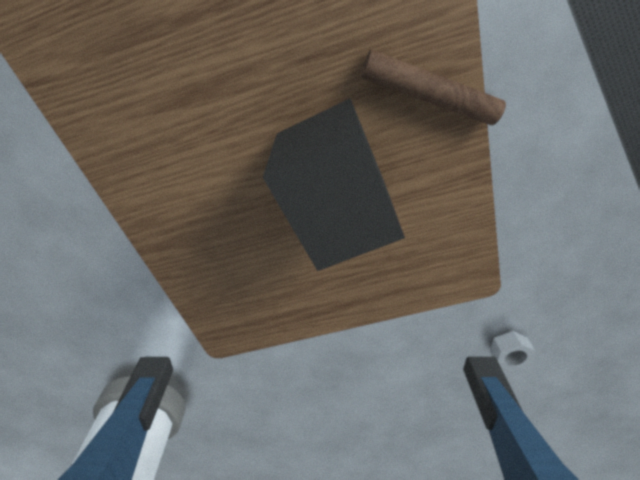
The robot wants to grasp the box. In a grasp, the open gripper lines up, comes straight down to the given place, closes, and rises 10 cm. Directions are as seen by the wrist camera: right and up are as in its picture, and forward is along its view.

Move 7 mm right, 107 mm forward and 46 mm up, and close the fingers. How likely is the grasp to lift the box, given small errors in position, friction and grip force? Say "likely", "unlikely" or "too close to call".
unlikely

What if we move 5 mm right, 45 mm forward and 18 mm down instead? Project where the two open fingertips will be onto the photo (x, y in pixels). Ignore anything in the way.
[220, 371] and [439, 371]

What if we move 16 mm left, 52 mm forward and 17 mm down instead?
[180, 362] and [391, 362]
